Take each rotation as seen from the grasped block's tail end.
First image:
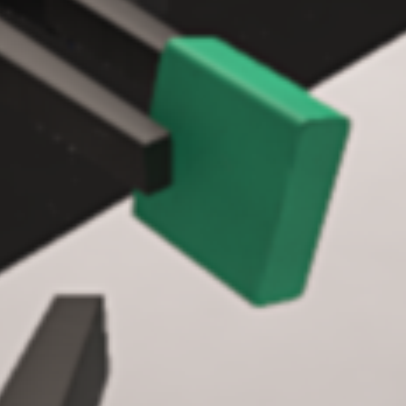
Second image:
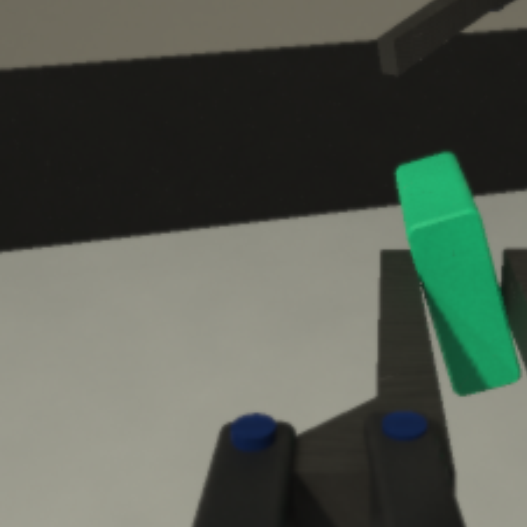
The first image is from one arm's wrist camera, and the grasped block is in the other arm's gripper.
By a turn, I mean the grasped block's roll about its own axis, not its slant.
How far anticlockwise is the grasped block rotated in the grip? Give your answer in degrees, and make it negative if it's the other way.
17
